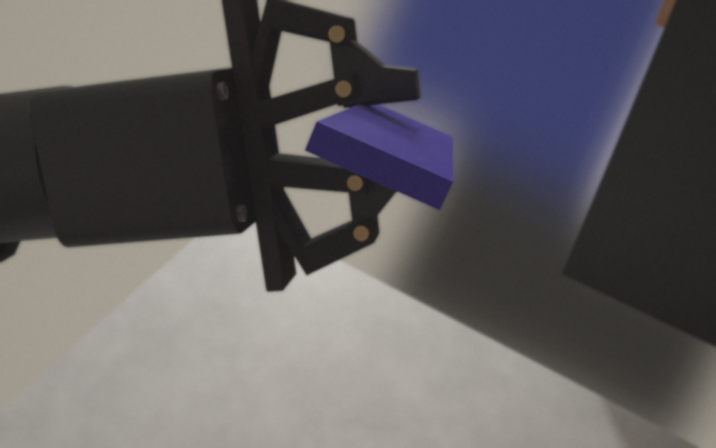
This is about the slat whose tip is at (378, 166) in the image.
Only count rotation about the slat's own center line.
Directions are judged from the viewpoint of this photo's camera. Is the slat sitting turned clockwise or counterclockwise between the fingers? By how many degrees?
Clockwise, 29.7°
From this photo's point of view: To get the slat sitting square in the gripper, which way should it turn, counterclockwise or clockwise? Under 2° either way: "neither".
Counterclockwise
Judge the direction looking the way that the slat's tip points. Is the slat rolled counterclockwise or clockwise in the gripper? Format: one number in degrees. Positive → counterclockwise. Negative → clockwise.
29.7
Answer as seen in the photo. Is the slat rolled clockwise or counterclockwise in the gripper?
Clockwise
